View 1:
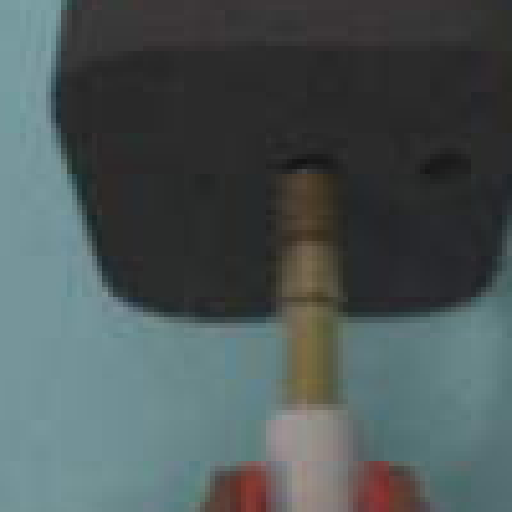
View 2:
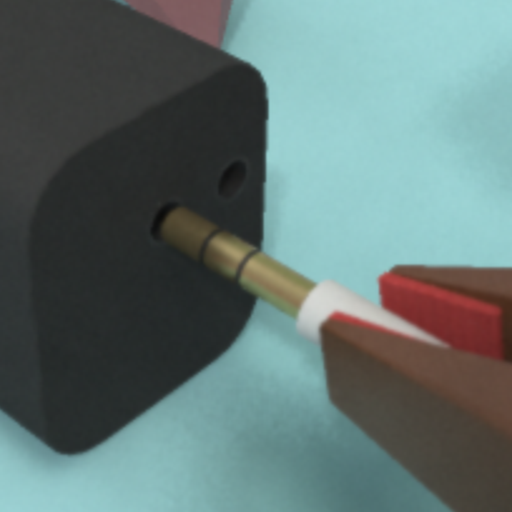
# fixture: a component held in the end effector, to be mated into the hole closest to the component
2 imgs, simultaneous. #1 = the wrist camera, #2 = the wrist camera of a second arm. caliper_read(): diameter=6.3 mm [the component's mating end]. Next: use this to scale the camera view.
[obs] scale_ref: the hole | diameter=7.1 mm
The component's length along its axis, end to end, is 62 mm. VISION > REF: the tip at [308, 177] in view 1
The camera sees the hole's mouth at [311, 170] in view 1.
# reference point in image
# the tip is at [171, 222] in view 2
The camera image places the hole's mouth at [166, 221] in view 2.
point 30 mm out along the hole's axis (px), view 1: [315, 413]
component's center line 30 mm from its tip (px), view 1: [311, 424]
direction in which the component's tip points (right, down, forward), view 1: [-0.01, -0.78, 0.62]
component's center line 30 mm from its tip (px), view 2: [317, 308]
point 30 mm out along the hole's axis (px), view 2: [311, 306]
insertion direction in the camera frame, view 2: [-0.71, -0.43, 0.56]
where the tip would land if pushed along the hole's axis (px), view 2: [164, 218]
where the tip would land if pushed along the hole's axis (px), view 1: [307, 166]

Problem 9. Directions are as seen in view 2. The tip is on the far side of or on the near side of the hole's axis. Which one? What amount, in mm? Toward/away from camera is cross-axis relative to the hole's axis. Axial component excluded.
near side, 0.9 mm

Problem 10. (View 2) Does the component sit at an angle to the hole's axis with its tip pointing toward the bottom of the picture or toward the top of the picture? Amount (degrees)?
0°

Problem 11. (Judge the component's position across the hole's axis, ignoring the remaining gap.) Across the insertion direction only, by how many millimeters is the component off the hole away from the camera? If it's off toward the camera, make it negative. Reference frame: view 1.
-0.8 mm
